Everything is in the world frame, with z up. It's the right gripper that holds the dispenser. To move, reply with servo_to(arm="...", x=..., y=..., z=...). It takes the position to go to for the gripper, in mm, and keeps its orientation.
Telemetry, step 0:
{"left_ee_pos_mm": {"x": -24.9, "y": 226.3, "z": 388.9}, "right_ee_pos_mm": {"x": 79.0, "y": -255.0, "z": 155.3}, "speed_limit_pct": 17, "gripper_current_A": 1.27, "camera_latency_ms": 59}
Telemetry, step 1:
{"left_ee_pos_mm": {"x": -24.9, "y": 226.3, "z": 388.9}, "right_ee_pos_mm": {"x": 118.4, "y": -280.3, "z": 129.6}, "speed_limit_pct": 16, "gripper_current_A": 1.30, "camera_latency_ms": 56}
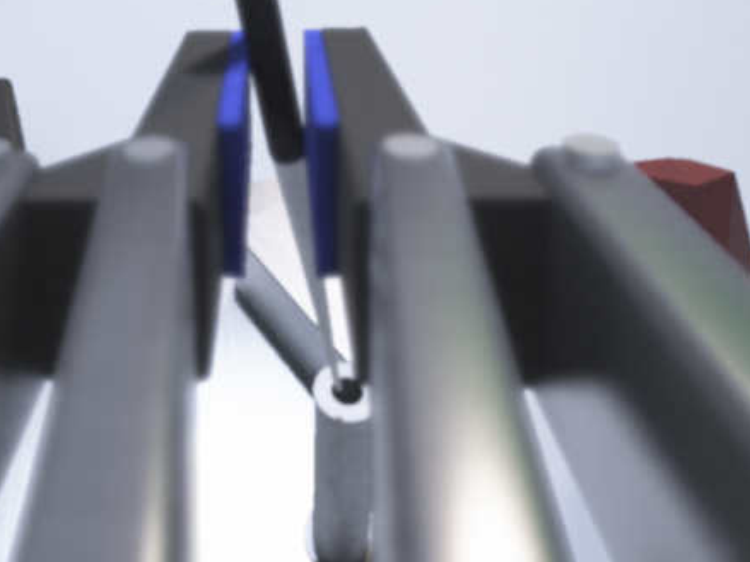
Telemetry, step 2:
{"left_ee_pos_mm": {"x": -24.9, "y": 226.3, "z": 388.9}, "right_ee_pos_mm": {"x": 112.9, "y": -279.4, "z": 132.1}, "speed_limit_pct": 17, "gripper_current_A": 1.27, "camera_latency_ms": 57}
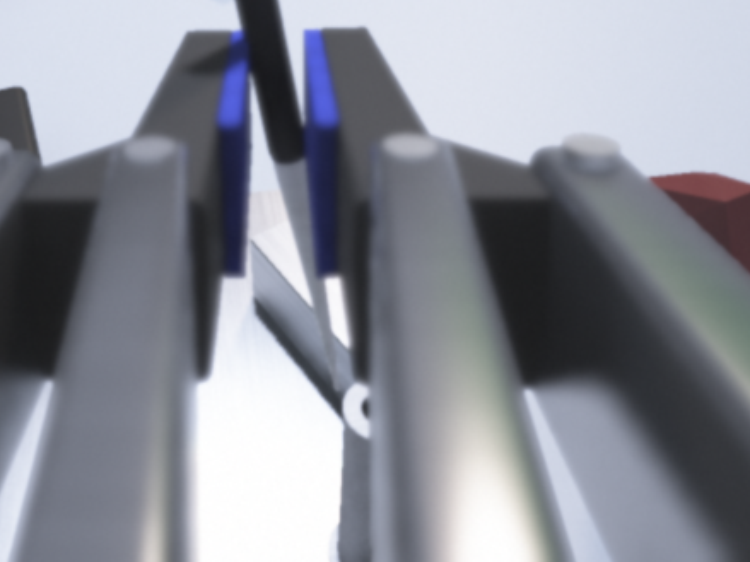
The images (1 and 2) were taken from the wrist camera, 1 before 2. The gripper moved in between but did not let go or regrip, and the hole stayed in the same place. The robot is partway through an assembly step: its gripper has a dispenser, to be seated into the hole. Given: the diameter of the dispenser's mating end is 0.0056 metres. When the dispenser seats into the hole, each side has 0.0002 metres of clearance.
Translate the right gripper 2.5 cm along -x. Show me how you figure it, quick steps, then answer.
Now at {"x": 112.9, "y": -279.4, "z": 132.1}
Move by {"x": -25.0, "y": 0.0, "z": 0.0}
x: 112.9 - 25.0 = 87.9
y: -279.4 + 0.0 = -279.4
z: 132.1 + 0.0 = 132.1
Answer: servo_to(arm="right", x=87.9, y=-279.4, z=132.1)
